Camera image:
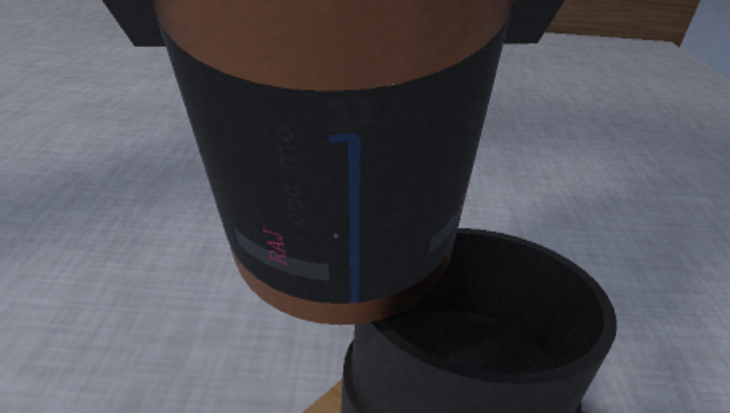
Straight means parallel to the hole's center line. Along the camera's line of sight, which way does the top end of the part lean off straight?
Toward the camera
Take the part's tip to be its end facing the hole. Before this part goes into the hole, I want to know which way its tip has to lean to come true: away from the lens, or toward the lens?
Toward the lens
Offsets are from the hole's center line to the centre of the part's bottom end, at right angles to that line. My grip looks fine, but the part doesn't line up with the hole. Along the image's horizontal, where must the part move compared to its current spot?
To the right of it.
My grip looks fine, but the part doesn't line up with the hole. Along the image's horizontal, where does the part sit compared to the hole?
To the left of it.
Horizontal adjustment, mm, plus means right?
29.8 mm
